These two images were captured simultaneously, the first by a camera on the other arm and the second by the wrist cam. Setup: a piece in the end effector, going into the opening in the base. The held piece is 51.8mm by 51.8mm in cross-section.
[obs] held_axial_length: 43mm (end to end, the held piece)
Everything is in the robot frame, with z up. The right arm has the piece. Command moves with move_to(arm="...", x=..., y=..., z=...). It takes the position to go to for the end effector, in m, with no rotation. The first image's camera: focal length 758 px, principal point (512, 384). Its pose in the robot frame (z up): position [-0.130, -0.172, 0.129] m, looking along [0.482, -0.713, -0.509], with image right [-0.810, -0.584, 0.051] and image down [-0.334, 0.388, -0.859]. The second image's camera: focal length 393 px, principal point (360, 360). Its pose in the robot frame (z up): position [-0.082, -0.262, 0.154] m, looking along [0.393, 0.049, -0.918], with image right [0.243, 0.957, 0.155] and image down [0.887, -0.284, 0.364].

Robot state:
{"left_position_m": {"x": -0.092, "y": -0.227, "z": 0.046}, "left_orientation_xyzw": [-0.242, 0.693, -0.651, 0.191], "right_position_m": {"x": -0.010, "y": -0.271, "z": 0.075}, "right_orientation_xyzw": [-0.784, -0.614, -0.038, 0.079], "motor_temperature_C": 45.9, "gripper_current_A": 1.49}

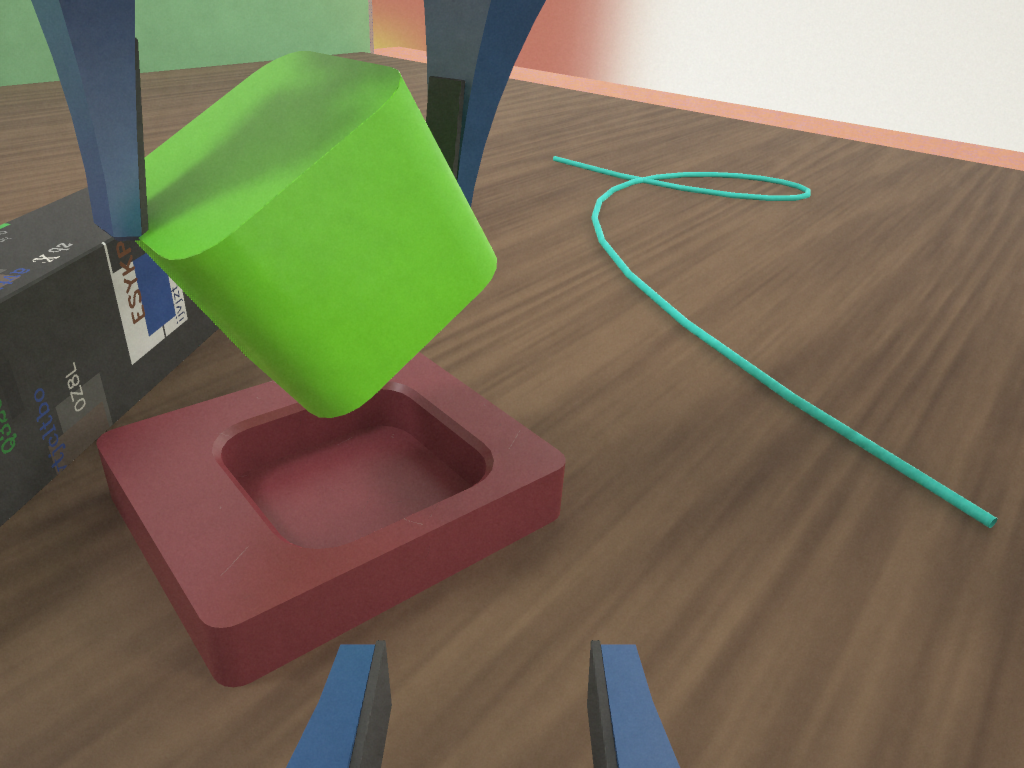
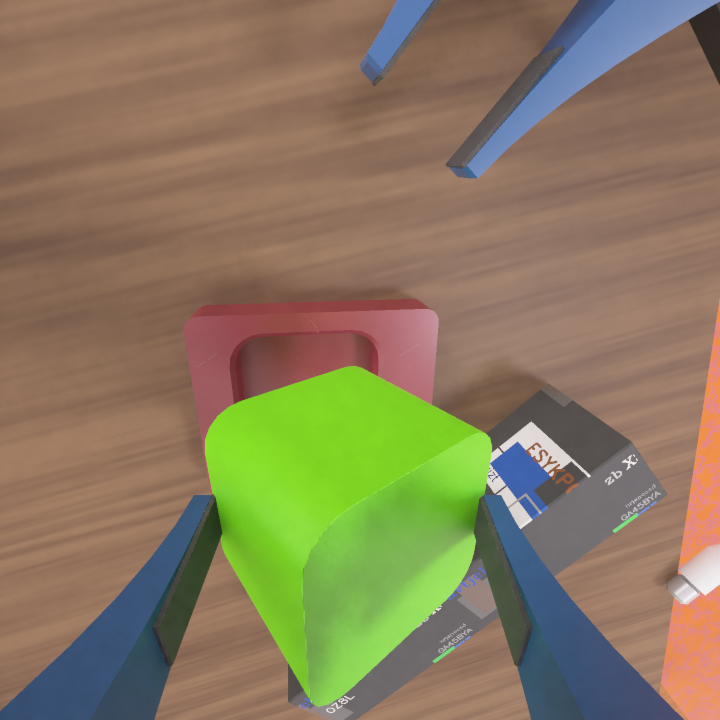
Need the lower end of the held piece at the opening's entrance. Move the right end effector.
move_to(arm="right", x=-0.007, y=-0.268, z=0.035)
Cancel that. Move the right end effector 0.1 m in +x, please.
move_to(arm="right", x=0.090, y=-0.271, z=0.075)
